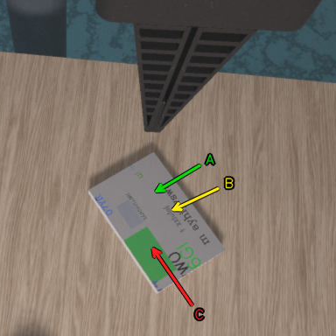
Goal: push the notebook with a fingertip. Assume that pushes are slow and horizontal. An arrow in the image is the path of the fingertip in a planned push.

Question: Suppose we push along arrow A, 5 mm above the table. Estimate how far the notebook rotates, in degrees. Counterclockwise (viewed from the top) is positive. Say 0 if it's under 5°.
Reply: 16
